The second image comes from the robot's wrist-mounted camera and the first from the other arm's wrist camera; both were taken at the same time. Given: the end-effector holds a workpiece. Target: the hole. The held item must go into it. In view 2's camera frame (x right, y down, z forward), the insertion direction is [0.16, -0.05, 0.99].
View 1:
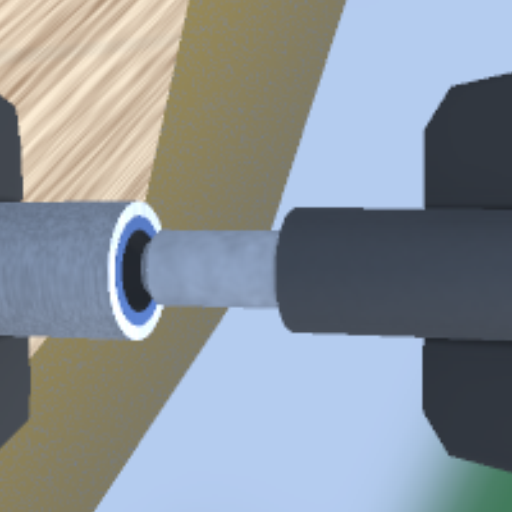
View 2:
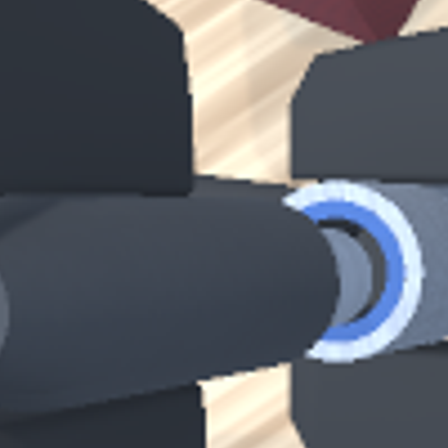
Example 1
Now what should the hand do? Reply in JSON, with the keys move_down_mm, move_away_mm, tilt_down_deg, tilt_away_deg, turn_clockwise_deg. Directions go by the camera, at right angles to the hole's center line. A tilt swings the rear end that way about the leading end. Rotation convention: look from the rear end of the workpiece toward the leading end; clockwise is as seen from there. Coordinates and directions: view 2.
{"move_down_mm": -0.3, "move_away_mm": 0.0, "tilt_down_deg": 0, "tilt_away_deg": 0, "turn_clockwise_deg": 0}
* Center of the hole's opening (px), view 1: [139, 270]
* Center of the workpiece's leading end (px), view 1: [152, 267]
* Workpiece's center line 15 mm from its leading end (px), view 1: [350, 271]
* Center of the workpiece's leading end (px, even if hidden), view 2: [330, 277]
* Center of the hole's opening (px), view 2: [336, 271]
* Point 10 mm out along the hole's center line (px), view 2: [271, 277]
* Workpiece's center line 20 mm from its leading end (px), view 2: [187, 289]
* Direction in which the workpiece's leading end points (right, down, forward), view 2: [0.15, -0.05, 0.99]
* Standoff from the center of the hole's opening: 1.0 mm
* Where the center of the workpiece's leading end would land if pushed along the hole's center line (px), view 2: [336, 276]
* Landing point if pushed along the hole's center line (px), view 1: [139, 267]
